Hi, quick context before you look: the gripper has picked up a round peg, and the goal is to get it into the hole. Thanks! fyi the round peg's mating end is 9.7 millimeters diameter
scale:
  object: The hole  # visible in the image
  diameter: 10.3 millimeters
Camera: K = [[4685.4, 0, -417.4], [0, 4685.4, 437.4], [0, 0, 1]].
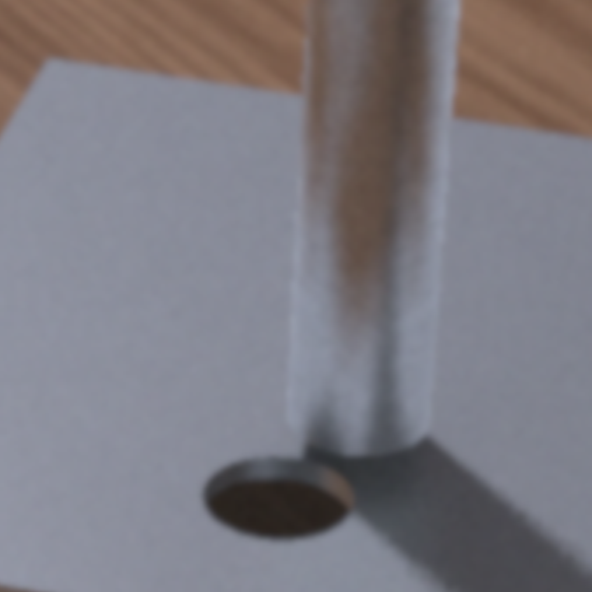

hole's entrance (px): [277, 497]

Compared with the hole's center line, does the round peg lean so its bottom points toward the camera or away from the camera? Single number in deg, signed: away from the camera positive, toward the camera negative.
0

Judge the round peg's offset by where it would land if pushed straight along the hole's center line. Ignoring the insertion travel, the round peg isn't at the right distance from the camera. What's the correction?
Bring it closer to the camera.

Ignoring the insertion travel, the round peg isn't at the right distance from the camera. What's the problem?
It's too far from the camera.
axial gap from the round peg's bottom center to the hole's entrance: 0.2 cm
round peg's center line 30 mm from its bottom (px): [381, 33]
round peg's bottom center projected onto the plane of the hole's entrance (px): [356, 443]
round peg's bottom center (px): [358, 416]
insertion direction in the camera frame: [0.04, 0.83, 0.55]
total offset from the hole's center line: 0.9 cm
